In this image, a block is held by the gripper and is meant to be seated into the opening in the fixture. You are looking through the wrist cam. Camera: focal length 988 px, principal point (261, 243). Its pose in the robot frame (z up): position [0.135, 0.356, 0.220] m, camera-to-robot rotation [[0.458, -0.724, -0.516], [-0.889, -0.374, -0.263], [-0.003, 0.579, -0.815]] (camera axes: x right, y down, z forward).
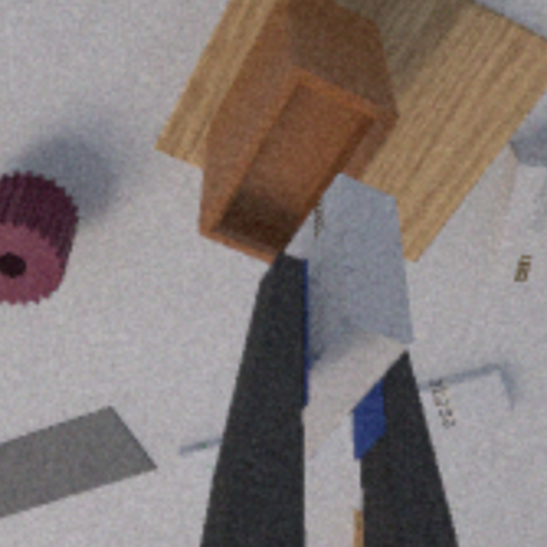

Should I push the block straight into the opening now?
Not yet. Swing the block's back end 3.8 degrees towards the camera, pivoting on its leading end. Move the block 4.6 mm left. Then push it straight in.
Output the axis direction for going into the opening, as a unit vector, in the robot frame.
[0.00, 0.00, -1.00]
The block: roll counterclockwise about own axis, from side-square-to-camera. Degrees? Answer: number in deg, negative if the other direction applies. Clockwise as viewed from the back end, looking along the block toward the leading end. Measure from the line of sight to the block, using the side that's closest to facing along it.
-30.7
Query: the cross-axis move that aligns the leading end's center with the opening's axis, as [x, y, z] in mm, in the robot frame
[-2.4, 4.0, 0.0]
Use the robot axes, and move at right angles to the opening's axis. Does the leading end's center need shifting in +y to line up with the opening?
Yes
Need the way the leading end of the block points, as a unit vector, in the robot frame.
[0.07, 0.01, -1.00]
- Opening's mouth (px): (294, 177)
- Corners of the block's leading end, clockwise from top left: (340, 175), (389, 196), (306, 307), (261, 289)
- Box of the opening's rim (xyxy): [218, 86, 376, 257]
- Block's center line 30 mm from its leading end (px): (326, 362)
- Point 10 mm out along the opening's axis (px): (295, 203)
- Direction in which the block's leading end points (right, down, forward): [0.03, -0.63, 0.77]
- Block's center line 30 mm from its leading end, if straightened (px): (331, 353)
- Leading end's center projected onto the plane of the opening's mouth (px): (317, 175)
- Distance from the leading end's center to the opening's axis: 4.6 mm
